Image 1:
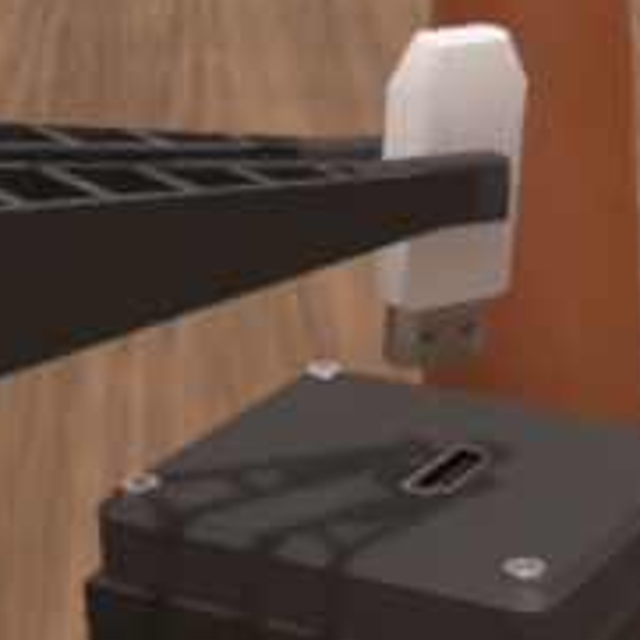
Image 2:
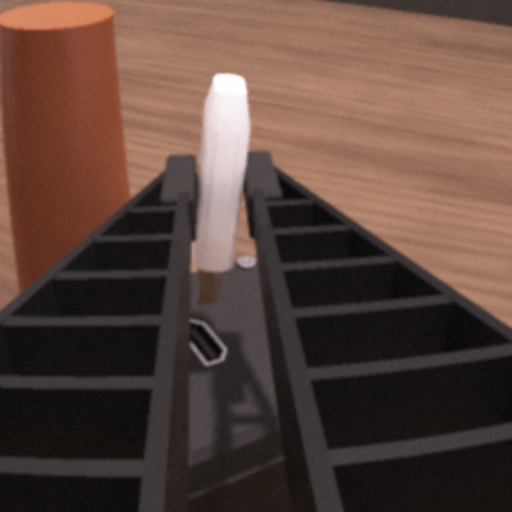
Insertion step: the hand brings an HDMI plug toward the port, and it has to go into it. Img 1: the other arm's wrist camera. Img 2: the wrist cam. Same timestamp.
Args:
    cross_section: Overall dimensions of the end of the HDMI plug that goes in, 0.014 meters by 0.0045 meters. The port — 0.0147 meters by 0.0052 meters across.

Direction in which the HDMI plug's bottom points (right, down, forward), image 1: [-0.09, 0.92, 0.39]

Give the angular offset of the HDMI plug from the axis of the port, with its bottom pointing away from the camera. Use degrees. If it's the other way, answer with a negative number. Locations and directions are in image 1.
3

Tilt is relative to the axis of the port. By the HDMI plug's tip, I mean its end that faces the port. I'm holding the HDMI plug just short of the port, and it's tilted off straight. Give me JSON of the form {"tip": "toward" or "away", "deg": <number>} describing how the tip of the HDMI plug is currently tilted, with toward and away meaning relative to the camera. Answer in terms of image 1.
{"tip": "away", "deg": 3}
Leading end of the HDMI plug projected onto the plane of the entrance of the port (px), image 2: (209, 348)
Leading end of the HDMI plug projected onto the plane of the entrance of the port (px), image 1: (438, 478)
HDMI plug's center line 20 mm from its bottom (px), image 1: (447, 212)
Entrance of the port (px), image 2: (202, 340)

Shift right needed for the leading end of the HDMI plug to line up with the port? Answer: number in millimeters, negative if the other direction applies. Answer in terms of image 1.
1.6

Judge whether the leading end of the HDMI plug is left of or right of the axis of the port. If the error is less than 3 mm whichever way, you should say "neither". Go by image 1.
neither

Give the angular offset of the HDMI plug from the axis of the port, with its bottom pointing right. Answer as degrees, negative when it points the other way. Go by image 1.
-5

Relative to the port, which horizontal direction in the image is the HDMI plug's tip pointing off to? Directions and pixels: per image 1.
Left
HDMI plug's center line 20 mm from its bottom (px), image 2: (217, 200)
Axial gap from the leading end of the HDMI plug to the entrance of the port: 17.4 mm
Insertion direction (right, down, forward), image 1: [0.01, 0.94, 0.35]

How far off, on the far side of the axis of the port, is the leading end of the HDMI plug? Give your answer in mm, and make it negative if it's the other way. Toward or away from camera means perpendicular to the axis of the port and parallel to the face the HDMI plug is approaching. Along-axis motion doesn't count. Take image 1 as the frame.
-2.8

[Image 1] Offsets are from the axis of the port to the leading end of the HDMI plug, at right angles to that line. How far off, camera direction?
2.8 mm too close to the camera.
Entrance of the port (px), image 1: (450, 469)
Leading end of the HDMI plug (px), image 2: (208, 286)
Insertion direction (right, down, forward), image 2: [-0.03, 0.93, 0.36]
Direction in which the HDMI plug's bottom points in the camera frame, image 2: [-0.12, 0.95, 0.30]
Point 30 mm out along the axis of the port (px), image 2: (200, 227)
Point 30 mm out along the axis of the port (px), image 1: (446, 257)

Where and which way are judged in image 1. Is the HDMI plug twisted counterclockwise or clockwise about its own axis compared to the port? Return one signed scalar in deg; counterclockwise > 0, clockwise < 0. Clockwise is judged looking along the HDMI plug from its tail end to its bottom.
-27

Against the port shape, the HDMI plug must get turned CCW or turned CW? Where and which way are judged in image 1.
CCW
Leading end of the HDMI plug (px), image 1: (436, 356)

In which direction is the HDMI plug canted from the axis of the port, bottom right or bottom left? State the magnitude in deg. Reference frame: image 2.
5° left

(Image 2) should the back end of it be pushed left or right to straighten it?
left
